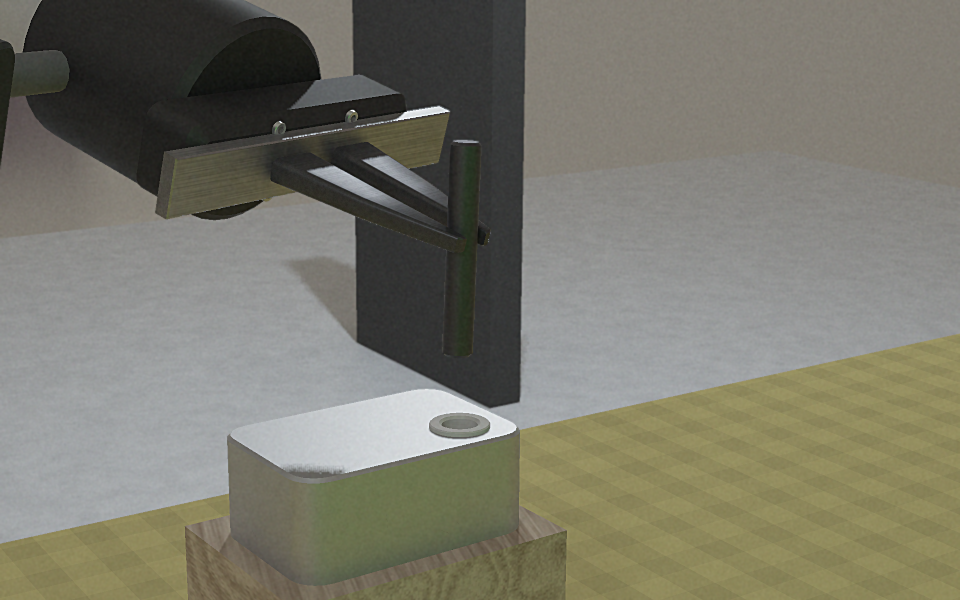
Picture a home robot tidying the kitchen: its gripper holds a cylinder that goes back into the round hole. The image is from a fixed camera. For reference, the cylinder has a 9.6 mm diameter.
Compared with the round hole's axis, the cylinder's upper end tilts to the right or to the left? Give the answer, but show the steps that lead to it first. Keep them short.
Lower end at [457, 355]
50 mm back along its center line: [463, 195]
If it were straight, that would be at [457, 197]
The difference has a component of 5.9 px to the right
At about 3.29 px/mm, that's 5.9 / 3.29 = 1.8 mm
Its upper end leans asin(1.8 / 50) = 2° that way, so its lower end points to the left
Answer: right
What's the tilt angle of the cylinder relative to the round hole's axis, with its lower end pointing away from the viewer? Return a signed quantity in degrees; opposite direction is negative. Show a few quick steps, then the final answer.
If it were straight, the cylinder would be seen about 73° from end-on
It's seen about 76° from end-on
Its upper end leans 76 - 73 = 3° away from the viewer, so its lower end points toward the viewer
Answer: -3
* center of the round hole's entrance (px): [459, 422]
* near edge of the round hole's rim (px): [459, 428]
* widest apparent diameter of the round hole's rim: 36 px
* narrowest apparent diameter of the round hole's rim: 12 px
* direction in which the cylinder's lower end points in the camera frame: [-0.04, 0.98, 0.21]
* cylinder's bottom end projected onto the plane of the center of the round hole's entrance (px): [457, 421]
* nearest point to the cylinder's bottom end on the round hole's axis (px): [459, 355]
